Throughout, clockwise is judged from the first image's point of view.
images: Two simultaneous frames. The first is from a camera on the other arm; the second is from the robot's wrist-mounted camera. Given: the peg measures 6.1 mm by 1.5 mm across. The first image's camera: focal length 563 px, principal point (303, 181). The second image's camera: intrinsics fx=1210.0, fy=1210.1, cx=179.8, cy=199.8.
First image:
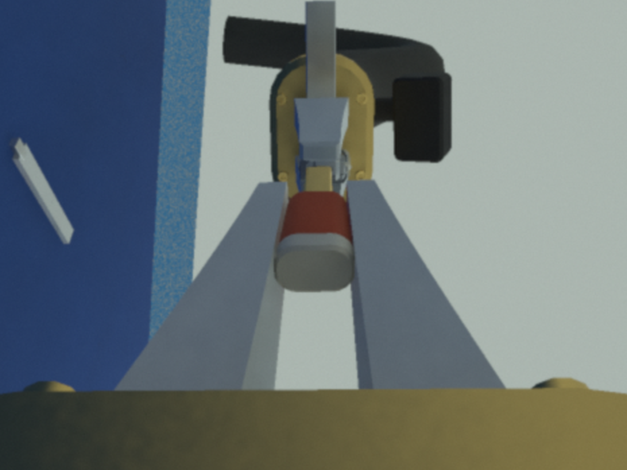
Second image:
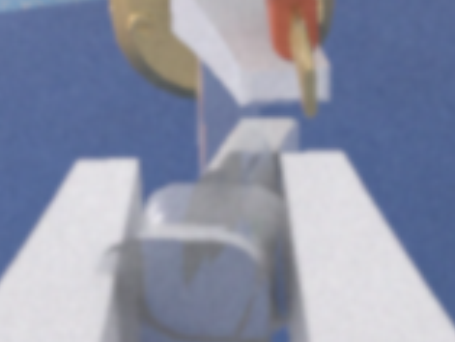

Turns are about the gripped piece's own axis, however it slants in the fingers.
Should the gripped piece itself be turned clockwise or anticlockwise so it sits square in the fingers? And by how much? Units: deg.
1° clockwise
